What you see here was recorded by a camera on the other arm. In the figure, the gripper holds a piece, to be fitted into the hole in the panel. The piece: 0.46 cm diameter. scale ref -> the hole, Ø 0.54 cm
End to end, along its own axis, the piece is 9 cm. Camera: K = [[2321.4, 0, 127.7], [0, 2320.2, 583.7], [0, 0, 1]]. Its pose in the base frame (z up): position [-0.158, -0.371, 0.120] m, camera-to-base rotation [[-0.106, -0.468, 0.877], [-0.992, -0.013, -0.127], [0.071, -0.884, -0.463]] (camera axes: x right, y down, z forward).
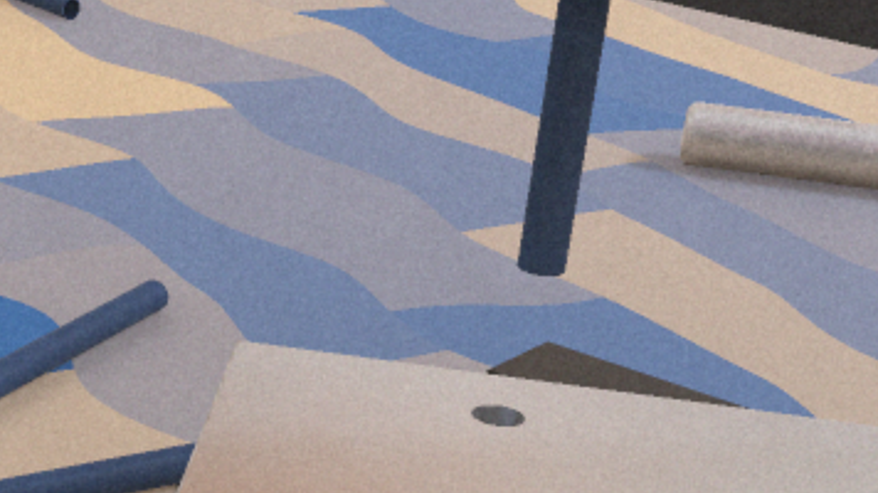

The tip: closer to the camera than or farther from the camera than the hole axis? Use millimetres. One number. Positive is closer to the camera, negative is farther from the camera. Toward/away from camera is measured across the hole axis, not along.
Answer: +3.5
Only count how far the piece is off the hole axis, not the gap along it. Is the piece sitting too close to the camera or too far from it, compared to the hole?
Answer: Too close
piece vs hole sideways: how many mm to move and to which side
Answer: 1.8 mm, left
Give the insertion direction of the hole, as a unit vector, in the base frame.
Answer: [0.00, 0.00, -1.00]
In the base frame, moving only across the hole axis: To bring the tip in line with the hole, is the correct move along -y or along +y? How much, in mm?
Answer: 0.7 mm +y
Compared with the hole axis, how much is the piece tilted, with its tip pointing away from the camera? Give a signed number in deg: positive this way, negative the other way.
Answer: 0.0
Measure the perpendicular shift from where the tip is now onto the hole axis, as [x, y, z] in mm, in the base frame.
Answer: [3.9, 0.7, 0.0]
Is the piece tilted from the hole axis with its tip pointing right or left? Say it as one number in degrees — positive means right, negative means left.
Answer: 0.0
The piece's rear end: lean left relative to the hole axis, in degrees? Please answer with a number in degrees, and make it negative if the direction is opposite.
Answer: 0.0
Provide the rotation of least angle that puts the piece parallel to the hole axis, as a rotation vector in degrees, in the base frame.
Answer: [0, 0, 0]
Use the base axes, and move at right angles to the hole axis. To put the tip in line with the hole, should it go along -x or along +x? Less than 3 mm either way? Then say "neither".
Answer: +x
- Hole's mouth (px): [498, 415]
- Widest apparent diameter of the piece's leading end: 48 px
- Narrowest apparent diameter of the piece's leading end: 16 px
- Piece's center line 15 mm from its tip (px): [566, 113]
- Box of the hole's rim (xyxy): [471, 404, 525, 426]
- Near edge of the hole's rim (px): [496, 426]
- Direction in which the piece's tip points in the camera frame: [-0.07, 0.88, 0.46]
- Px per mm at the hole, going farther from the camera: 3.8
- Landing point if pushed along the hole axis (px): [514, 431]
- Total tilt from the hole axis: 0.0°
